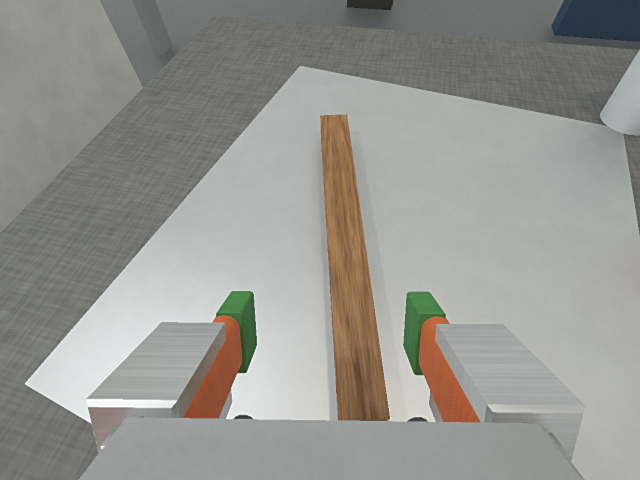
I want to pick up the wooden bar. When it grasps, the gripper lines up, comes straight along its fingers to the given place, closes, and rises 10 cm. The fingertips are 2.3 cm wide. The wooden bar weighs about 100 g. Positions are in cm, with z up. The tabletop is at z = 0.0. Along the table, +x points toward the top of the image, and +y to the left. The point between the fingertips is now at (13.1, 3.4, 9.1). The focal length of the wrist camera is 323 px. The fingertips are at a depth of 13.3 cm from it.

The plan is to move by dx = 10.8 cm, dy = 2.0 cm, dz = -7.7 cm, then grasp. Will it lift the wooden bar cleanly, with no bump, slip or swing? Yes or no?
No

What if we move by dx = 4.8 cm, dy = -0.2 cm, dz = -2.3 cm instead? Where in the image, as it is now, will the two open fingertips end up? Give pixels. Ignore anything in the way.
(276, 251) and (386, 251)

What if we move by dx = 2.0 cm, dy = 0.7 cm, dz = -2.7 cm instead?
(255, 300) and (374, 301)
